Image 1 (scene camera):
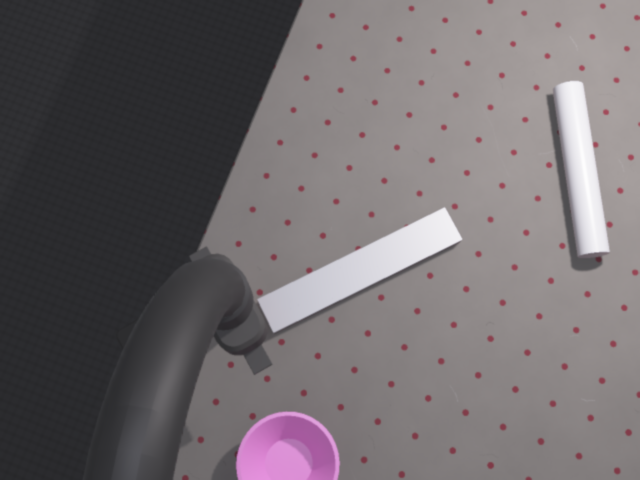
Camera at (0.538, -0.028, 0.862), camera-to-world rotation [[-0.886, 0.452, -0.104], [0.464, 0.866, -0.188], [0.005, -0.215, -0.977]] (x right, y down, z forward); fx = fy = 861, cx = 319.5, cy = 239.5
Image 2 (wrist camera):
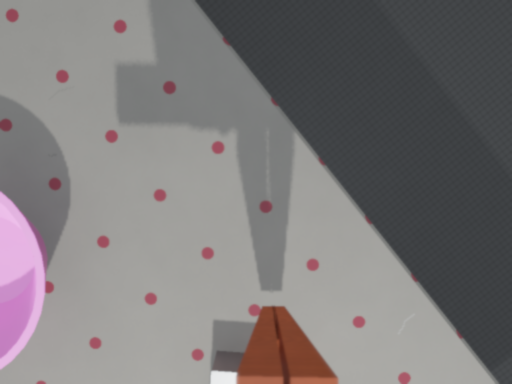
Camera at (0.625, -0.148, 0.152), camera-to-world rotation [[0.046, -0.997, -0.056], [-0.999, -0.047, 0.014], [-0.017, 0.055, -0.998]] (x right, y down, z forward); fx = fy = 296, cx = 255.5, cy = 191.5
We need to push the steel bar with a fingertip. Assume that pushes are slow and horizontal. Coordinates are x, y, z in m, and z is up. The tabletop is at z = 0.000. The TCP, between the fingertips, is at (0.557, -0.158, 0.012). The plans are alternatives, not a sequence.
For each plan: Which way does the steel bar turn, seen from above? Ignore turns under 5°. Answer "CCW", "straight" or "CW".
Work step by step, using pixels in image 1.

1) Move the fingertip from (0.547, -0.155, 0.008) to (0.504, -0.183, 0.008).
Center of mass: (360, 270)
Path: (248, 318) to (273, 274)
Looking along the push, its line passes 0.074 m left of the center of mass.
Pushing on the left turns it clockwise.
Answer: CW

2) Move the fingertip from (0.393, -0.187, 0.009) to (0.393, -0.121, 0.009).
Center of mass: (360, 270)
Path: (369, 220) to (399, 277)
Looking along the push, its line passes 0.032 m left of the center of mass.
Pushing on the left turns it clockwise.
Answer: CW
